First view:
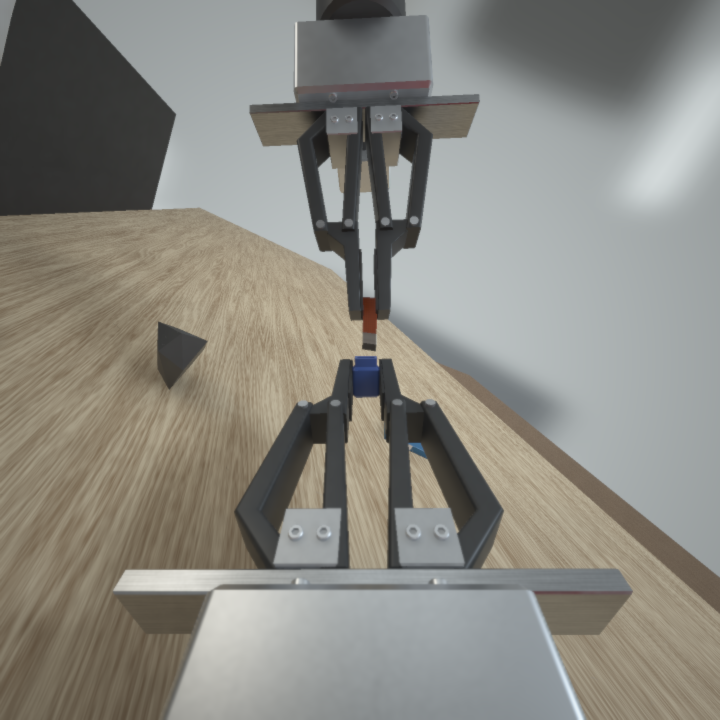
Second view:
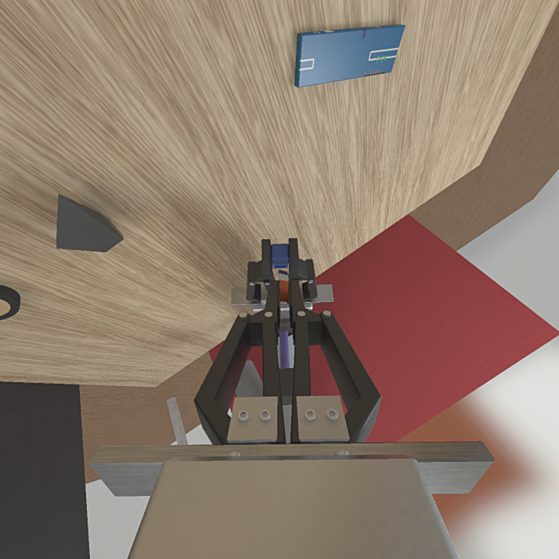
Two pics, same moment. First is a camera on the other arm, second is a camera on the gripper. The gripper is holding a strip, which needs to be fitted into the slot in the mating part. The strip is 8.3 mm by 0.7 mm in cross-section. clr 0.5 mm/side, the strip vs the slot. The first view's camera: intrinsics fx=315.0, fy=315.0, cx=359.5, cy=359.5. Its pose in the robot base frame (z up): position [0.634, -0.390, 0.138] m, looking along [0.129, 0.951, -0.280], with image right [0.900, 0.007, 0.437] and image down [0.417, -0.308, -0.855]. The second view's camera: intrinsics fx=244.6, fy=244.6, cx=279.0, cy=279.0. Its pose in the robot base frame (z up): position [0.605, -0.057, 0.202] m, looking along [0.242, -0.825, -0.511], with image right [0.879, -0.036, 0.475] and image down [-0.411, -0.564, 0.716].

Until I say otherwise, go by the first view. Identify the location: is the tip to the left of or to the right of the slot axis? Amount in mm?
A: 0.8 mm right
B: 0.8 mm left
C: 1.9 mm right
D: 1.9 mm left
C

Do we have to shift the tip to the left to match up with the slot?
yes

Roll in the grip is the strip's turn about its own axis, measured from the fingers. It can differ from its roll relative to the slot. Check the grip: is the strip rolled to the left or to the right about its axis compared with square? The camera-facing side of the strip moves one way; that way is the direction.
left

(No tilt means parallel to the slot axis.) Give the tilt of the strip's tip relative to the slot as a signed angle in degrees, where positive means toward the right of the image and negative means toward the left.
-2°

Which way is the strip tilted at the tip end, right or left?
Left

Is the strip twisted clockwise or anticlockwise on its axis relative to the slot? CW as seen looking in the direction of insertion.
clockwise
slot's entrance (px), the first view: (365, 357)
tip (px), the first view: (369, 350)
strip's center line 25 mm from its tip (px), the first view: (370, 305)
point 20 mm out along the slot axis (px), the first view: (365, 322)
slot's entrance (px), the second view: (280, 266)
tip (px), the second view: (282, 270)
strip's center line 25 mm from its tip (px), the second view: (285, 296)
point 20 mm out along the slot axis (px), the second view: (281, 286)
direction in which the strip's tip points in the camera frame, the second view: [-0.06, -0.82, 0.56]
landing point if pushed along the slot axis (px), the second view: (282, 266)
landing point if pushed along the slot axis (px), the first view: (369, 357)
